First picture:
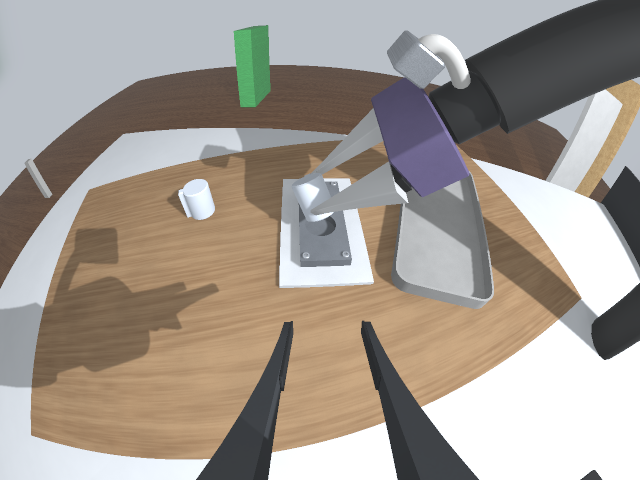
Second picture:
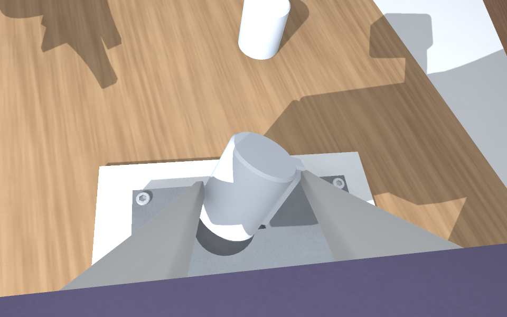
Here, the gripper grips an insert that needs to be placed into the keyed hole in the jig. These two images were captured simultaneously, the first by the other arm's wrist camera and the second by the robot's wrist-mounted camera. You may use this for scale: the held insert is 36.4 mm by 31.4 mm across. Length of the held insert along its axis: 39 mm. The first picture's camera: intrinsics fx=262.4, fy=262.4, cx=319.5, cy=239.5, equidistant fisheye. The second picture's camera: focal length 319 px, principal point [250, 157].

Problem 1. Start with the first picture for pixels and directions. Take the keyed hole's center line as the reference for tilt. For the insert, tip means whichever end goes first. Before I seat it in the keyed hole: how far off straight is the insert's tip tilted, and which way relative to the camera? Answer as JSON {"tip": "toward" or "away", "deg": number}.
{"tip": "toward", "deg": 22}

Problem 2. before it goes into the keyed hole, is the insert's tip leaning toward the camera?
yes

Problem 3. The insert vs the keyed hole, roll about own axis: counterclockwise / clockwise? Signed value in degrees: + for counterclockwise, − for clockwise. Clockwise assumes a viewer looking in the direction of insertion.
-1

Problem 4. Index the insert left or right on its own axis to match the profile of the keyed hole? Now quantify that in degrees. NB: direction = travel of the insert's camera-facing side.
Right, 1°

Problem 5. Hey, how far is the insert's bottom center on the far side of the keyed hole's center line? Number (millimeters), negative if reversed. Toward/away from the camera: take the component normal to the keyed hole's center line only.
-0.3

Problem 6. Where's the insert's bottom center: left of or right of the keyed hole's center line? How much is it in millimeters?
Left, 0.1 mm

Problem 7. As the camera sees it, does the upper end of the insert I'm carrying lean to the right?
No

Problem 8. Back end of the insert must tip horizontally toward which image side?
Right

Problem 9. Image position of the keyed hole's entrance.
[320, 224]

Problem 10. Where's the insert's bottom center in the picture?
[321, 214]

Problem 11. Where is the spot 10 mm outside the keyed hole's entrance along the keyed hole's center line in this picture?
[321, 217]

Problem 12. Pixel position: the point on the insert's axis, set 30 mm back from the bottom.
[309, 187]

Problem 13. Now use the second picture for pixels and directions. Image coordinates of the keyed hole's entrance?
[225, 223]

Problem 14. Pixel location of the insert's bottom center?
[226, 215]

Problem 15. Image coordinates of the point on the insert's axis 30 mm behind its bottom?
[255, 169]

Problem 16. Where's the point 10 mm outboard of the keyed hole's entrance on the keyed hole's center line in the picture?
[226, 218]

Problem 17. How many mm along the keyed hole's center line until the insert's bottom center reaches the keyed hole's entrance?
14.9 mm

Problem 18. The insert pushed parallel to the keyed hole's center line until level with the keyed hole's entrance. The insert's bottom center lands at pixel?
[224, 223]

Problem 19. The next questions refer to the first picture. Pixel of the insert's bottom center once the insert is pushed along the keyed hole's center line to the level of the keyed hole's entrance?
[320, 224]

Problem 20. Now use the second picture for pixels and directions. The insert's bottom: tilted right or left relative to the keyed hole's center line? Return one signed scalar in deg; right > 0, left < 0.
-13
